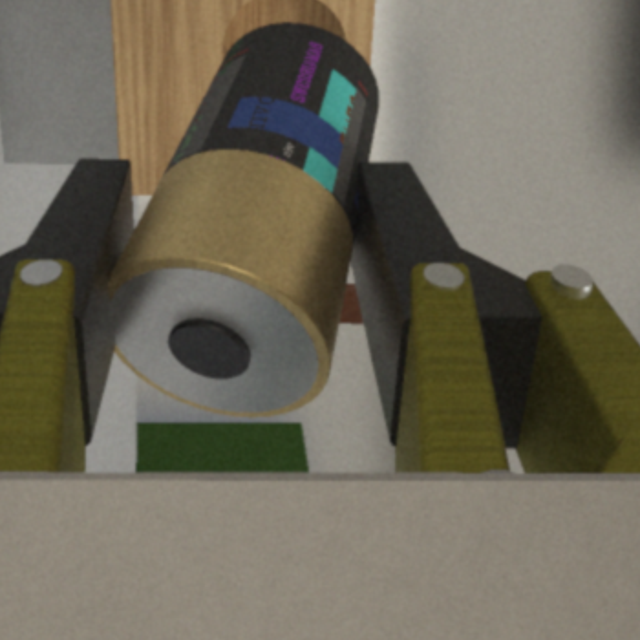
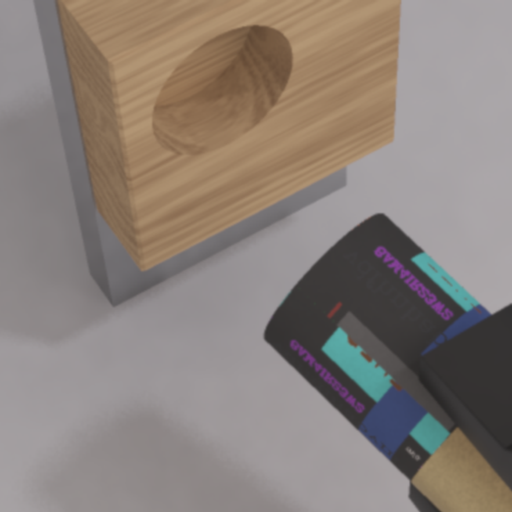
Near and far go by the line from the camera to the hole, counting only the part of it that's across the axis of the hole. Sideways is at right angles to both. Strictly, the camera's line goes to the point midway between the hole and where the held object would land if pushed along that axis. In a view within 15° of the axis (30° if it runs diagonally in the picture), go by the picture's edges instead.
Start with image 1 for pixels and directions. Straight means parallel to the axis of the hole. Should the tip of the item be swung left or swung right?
It should be swung left.
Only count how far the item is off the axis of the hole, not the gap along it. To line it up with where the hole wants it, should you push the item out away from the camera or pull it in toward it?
Push out
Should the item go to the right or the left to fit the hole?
It should go to the left.
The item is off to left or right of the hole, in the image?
Right
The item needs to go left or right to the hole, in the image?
Left
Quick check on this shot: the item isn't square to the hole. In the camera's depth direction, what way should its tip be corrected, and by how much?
Away from the camera, 11.5°
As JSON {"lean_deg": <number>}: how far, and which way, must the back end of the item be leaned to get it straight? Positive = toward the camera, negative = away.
{"lean_deg": 11.5}
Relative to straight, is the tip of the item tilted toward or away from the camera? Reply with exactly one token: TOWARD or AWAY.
TOWARD
